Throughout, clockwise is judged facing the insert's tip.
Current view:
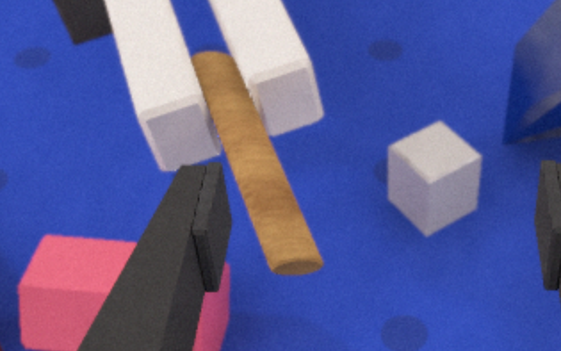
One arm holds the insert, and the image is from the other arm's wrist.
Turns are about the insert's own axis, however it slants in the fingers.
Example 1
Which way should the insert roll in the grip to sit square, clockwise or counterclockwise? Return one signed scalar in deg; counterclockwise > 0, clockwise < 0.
27
